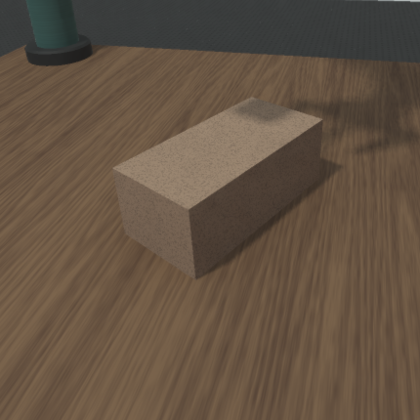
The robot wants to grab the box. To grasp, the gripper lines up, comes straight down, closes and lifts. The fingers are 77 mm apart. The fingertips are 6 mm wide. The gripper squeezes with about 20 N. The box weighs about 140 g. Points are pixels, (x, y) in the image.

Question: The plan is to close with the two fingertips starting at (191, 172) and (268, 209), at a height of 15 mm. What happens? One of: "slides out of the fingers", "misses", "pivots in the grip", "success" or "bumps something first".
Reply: success
